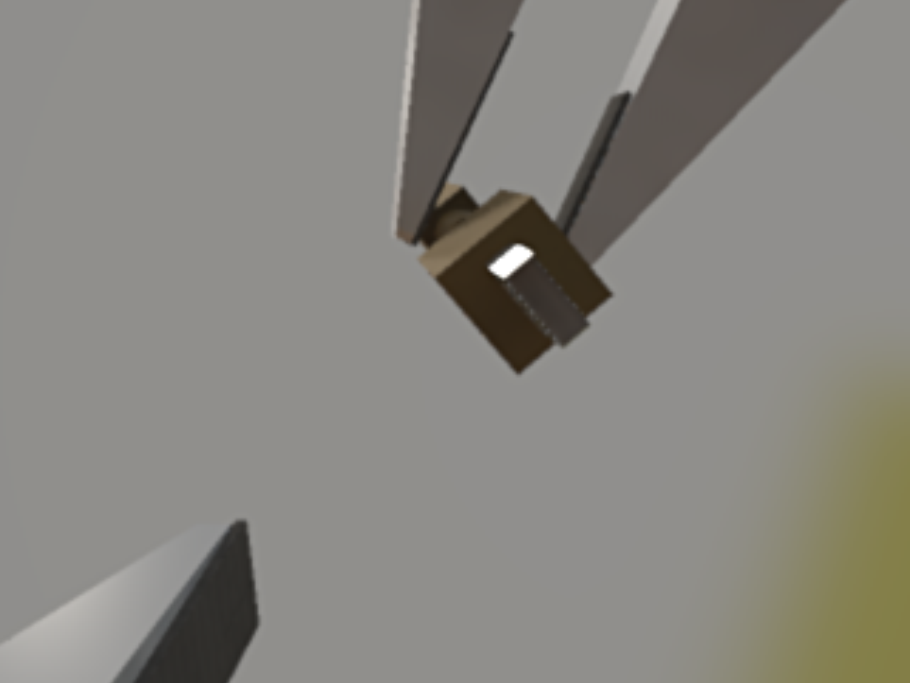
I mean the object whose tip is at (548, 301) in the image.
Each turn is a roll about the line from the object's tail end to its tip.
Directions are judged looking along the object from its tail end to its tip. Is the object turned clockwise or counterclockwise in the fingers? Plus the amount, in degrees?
Counterclockwise, 25 deg
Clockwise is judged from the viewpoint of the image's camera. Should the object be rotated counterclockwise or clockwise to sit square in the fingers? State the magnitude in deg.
Counterclockwise, 25 deg
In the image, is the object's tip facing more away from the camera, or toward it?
Toward
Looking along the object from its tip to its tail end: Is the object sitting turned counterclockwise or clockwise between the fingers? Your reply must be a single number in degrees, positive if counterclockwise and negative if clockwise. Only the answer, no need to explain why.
-25
